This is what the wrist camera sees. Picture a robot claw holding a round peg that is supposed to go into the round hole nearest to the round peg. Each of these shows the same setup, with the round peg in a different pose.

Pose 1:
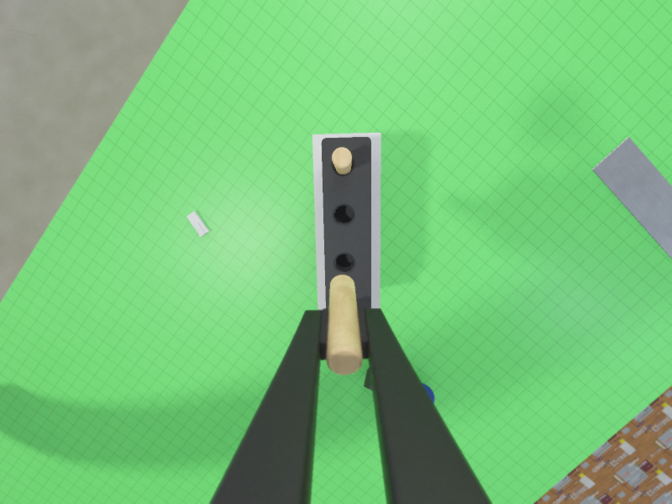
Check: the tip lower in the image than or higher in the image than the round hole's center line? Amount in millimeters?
higher, 5.1 mm
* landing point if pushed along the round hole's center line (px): (344, 255)
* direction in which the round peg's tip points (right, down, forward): [0.00, -0.38, 0.92]

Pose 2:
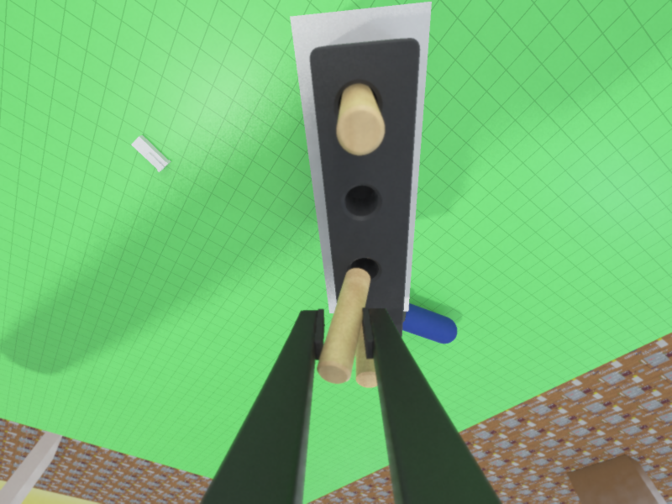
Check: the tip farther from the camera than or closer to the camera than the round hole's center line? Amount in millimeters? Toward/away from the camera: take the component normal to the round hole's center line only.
farther, 2.2 mm
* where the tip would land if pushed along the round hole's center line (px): (358, 275)
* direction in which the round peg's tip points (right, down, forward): [0.22, -0.56, 0.80]

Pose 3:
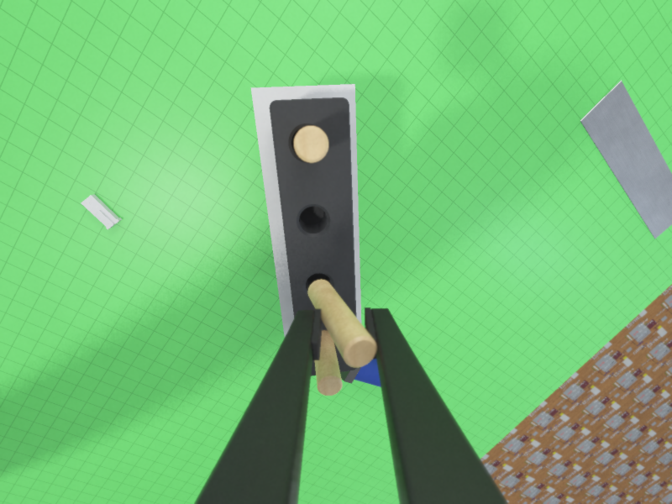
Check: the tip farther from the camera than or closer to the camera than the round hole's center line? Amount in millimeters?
closer, 3.7 mm
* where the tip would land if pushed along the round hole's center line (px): (317, 279)
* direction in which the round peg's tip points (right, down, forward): [-0.31, -0.28, 0.91]

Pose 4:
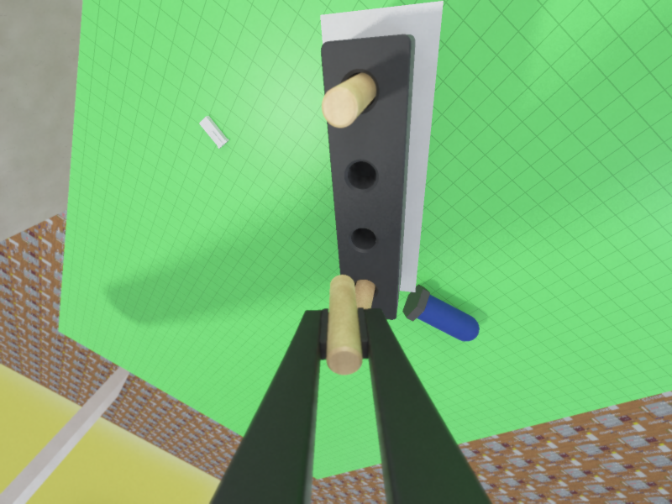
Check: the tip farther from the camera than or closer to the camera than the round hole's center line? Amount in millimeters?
farther, 8.5 mm
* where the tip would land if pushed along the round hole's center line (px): (353, 252)
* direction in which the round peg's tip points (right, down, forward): [0.00, -0.38, 0.92]
